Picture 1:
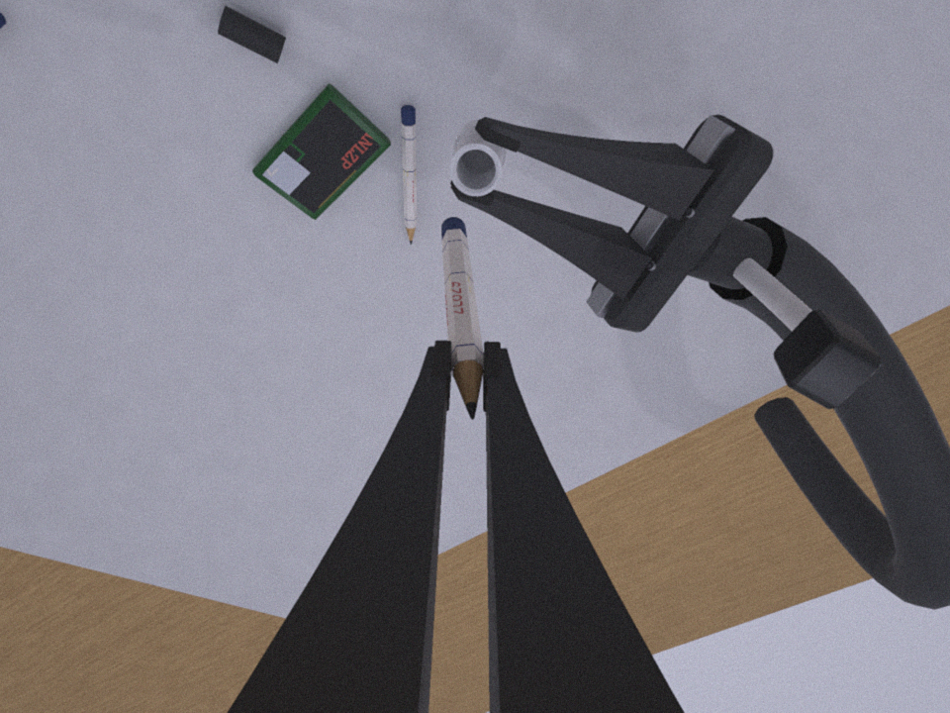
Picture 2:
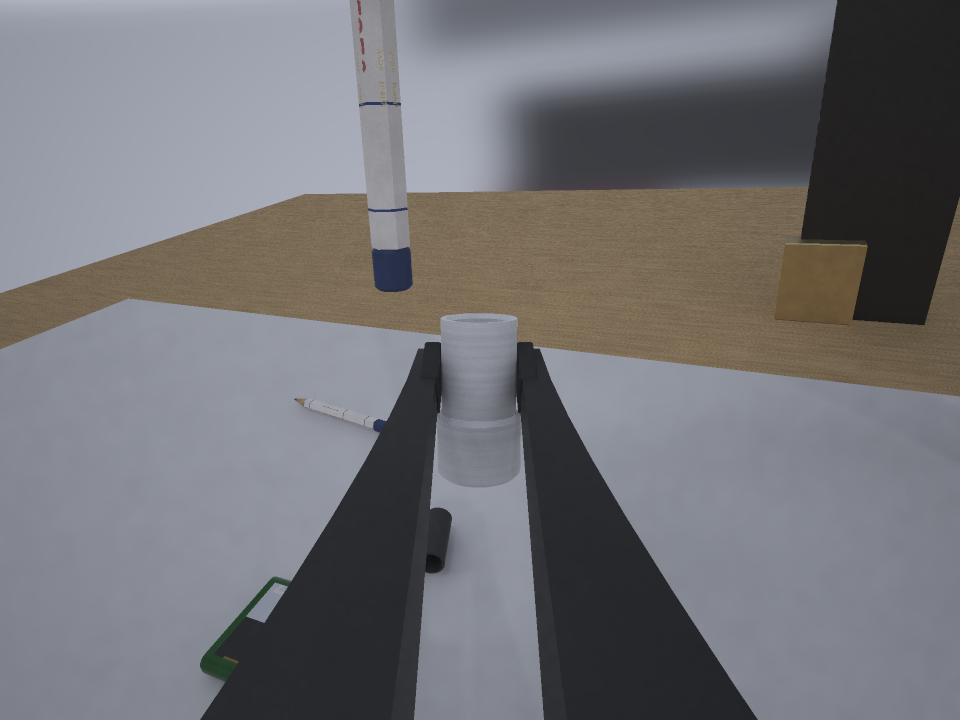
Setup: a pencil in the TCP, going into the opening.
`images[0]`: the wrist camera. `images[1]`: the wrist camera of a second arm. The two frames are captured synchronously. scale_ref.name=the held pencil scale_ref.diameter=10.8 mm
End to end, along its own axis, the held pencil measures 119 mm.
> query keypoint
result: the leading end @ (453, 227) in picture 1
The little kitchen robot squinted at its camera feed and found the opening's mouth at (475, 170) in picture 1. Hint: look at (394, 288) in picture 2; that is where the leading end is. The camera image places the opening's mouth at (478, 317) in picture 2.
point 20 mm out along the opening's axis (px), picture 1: (472, 184)
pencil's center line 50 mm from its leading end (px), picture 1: (459, 286)
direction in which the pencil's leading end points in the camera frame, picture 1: [-0.07, -0.61, 0.79]
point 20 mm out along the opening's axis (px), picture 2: (478, 247)
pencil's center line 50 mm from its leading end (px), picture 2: (379, 96)
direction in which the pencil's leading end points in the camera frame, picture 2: [0.02, 0.94, 0.35]
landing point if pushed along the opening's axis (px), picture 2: (395, 318)
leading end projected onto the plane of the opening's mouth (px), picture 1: (455, 220)

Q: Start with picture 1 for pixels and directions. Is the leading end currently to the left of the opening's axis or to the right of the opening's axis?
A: left

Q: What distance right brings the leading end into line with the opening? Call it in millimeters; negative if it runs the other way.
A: 3.7

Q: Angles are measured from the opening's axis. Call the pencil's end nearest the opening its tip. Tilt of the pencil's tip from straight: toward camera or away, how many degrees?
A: Toward, 3°

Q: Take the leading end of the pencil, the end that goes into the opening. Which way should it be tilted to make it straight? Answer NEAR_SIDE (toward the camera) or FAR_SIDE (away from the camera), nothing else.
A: FAR_SIDE

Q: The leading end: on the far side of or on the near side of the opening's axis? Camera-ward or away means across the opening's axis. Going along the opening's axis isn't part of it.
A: far side
